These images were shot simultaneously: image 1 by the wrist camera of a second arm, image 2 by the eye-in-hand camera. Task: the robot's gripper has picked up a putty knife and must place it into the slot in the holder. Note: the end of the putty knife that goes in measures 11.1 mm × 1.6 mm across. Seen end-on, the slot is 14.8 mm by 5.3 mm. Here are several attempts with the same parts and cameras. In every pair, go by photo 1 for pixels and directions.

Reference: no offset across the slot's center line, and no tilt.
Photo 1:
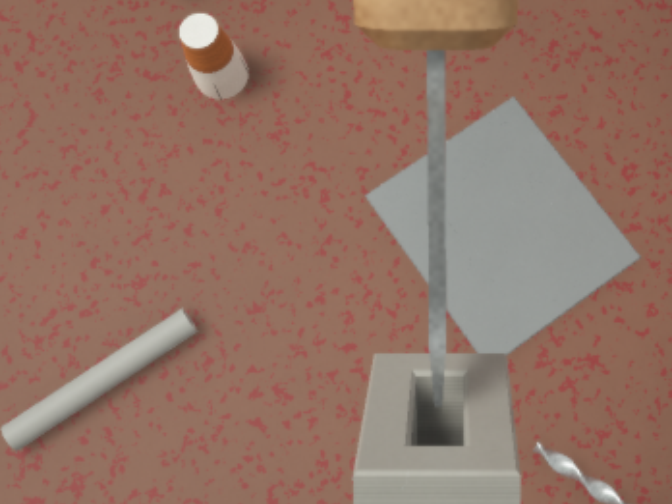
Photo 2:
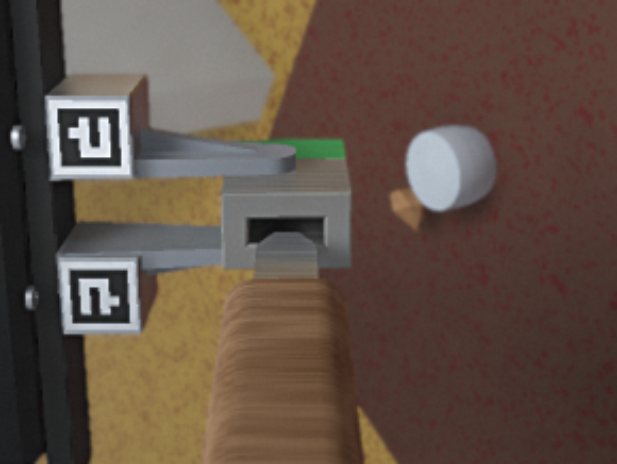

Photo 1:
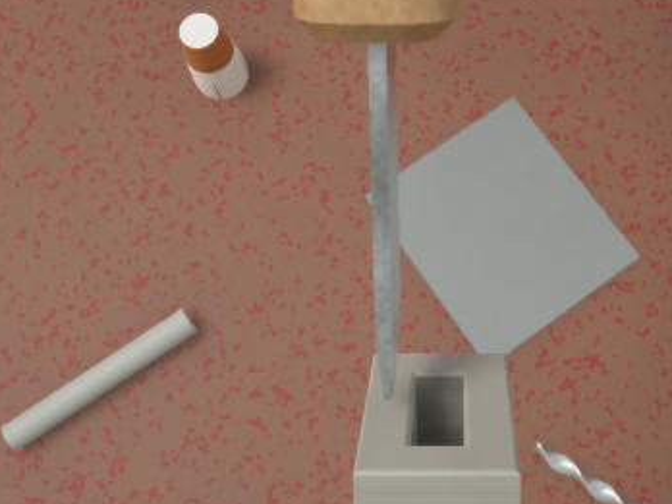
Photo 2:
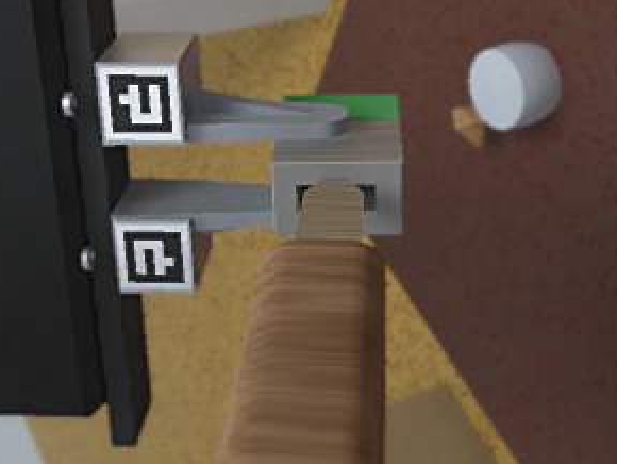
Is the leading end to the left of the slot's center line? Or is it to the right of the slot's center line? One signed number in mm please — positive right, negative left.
-5
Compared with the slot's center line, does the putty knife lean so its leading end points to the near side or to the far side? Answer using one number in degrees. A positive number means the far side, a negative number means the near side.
1
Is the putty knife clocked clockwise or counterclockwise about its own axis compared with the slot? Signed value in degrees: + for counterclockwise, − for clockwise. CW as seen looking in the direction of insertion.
-1
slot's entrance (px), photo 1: [438, 404]
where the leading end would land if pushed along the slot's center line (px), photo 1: [390, 405]
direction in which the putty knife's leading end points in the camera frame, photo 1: [0.00, 0.95, 0.30]

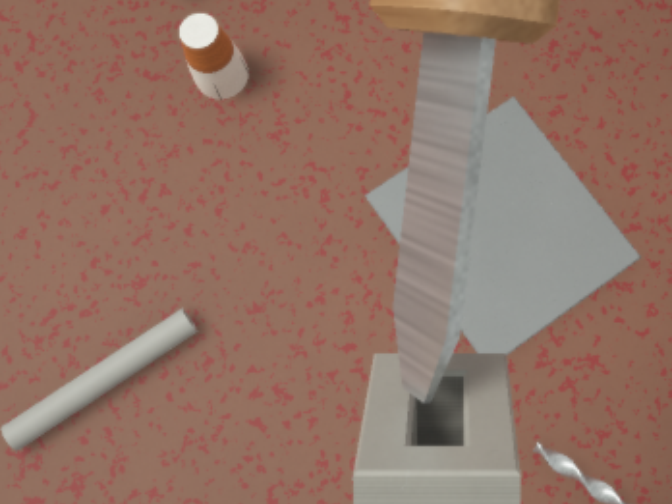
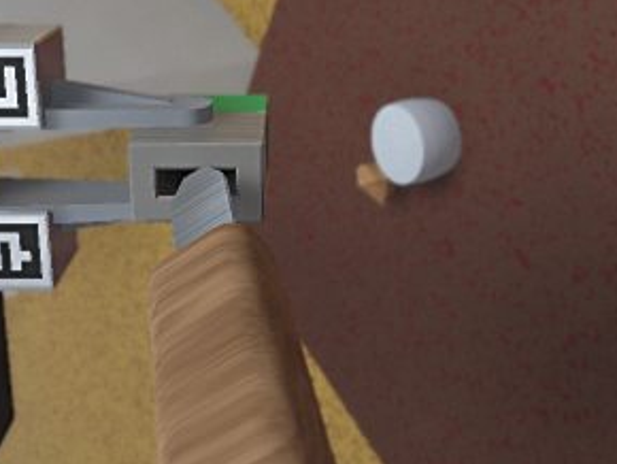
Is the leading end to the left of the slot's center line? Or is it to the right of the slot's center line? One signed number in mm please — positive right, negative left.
-2
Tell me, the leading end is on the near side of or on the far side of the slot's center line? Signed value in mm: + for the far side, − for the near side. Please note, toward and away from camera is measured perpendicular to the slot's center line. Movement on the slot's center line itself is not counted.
0
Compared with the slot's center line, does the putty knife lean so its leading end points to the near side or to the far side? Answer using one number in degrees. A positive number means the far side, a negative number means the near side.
-9
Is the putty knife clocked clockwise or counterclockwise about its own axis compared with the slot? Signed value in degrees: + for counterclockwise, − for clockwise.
31
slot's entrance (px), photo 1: [438, 404]
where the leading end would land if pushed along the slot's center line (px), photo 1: [416, 405]
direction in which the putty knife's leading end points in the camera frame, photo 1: [-0.12, 0.99, 0.13]
